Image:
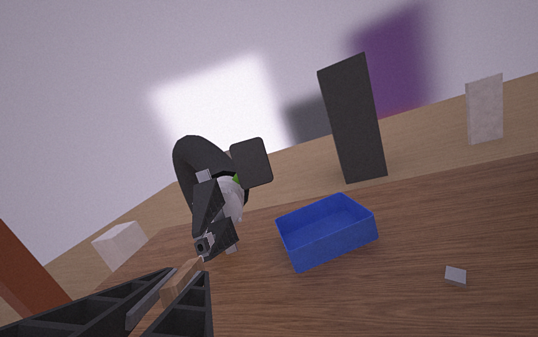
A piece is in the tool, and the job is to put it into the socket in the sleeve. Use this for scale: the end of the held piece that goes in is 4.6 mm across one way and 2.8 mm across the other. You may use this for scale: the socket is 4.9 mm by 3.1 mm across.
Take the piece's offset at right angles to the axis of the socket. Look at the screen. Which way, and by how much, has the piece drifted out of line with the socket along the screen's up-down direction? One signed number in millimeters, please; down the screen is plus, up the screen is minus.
+2.7 mm
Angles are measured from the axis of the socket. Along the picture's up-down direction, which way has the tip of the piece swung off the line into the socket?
Upward
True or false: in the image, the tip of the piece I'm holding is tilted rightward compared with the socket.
True
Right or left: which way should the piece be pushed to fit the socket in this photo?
It should be pushed to the left.
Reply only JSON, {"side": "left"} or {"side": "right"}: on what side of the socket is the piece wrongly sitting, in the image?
{"side": "right"}
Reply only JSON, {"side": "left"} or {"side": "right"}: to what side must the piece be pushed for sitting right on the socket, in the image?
{"side": "left"}
